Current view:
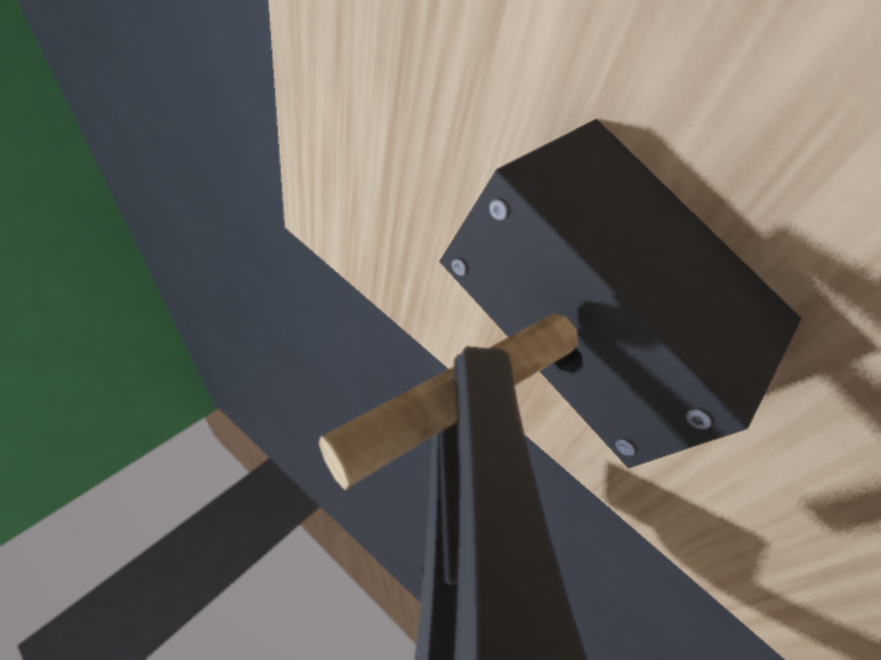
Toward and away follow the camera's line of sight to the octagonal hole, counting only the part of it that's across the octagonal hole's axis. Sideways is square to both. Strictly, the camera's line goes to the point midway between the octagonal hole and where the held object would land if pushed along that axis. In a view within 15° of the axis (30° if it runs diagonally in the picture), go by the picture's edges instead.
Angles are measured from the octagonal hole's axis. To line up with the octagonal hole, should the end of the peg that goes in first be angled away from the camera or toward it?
away
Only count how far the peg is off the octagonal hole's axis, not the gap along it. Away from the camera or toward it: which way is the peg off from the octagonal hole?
toward
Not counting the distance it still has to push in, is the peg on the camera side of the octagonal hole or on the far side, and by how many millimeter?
On the camera side, 13.1 mm.
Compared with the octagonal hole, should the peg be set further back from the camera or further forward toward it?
Further back
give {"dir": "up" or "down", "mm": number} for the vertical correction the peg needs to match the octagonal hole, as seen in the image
{"dir": "down", "mm": 3.9}
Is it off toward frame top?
Yes
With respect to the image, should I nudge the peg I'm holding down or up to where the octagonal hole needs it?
down
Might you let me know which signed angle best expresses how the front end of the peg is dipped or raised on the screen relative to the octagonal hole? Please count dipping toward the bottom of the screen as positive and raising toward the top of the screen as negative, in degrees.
+10°
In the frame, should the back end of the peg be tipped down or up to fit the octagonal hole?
down
